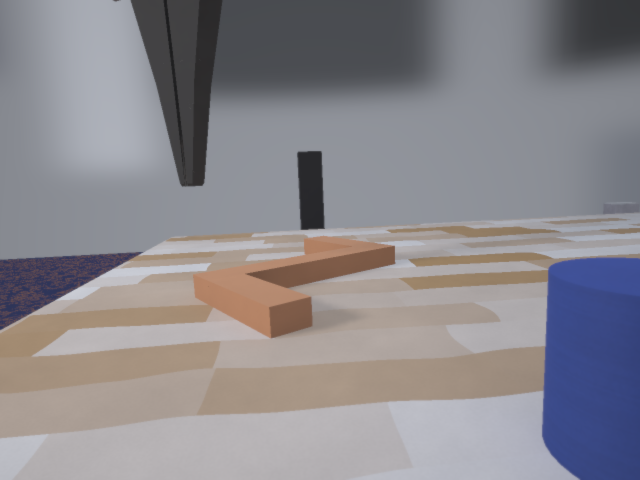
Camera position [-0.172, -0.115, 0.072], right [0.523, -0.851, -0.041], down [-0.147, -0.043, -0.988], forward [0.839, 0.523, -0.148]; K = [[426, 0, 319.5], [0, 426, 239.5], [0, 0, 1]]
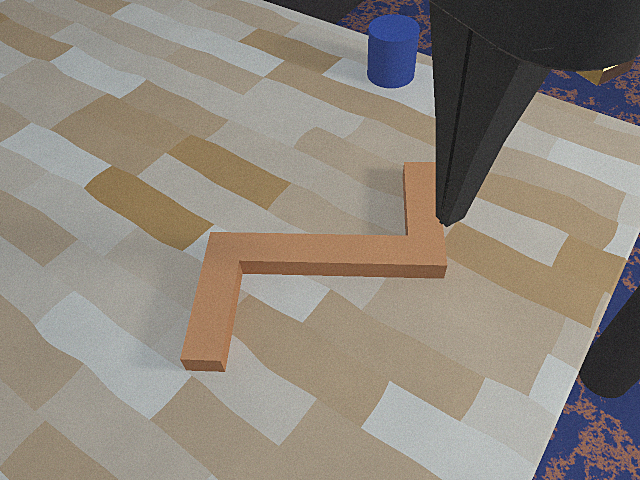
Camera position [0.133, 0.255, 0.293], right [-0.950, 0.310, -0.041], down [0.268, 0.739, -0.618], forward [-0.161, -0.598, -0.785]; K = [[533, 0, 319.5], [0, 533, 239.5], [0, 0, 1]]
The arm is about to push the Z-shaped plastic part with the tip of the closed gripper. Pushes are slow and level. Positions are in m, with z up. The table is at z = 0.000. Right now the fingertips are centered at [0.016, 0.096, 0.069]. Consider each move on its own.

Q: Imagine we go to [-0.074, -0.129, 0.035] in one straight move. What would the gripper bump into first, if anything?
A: The plastic cylinder

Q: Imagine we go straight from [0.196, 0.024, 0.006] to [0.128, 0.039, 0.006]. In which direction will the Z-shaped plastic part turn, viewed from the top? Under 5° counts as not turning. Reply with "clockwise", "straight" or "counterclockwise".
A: straight

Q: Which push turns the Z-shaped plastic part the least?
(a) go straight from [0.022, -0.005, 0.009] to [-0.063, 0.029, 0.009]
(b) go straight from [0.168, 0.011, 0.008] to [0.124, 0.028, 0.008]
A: (b)

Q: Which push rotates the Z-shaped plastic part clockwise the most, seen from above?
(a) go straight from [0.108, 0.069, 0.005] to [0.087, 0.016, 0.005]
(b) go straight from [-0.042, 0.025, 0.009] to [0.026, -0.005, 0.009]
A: (a)

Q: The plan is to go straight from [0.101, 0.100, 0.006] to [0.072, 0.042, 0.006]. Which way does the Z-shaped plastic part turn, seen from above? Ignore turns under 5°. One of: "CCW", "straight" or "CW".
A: straight

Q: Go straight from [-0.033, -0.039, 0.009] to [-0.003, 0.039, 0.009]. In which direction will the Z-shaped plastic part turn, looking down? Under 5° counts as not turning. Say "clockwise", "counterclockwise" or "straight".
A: clockwise

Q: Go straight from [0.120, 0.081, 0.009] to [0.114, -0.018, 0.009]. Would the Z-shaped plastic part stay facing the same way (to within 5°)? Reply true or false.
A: false

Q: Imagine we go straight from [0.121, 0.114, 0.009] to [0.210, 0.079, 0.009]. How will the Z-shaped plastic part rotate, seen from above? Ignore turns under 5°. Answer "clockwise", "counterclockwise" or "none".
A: clockwise

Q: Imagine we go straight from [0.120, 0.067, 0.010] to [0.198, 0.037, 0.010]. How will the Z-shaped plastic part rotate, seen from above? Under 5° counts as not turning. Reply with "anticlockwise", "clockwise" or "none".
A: clockwise
